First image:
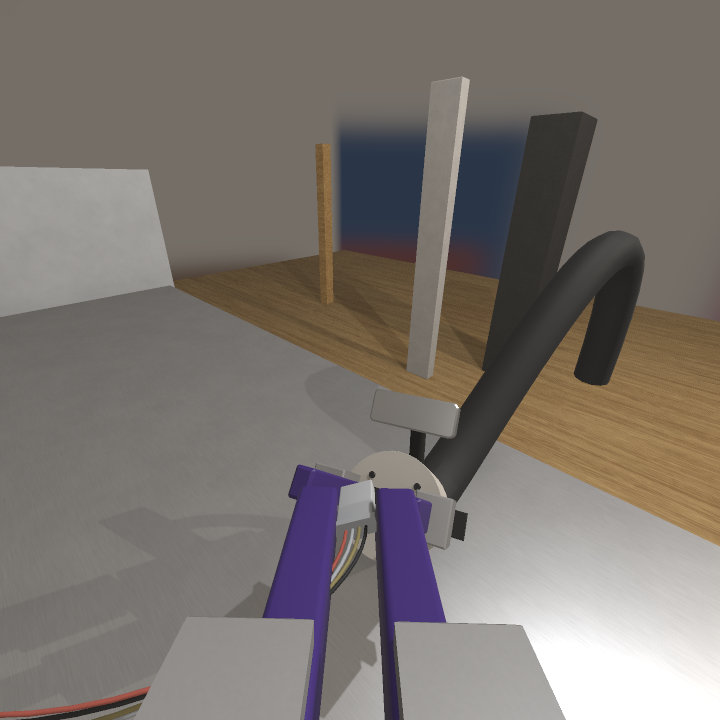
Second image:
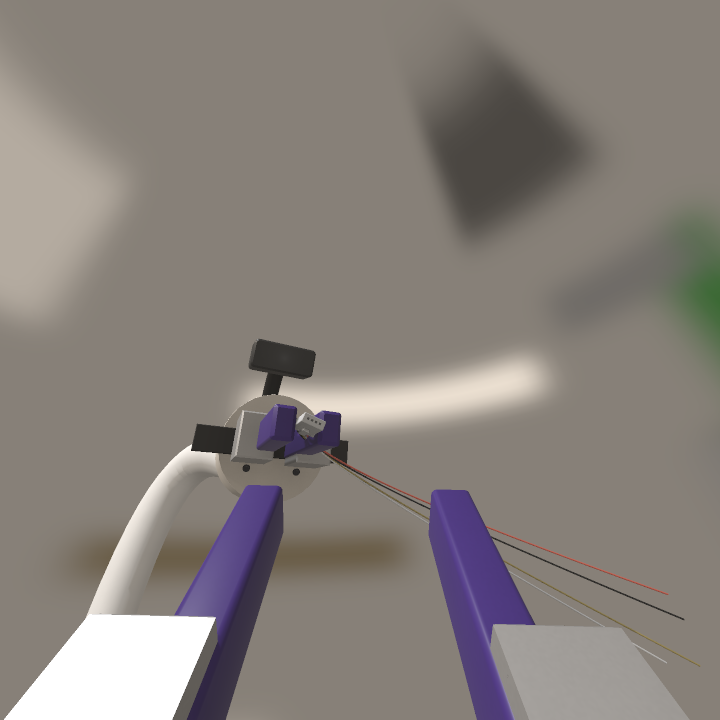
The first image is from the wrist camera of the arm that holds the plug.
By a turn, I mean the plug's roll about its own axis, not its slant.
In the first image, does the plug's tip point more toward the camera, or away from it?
away

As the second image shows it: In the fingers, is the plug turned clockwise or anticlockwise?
clockwise
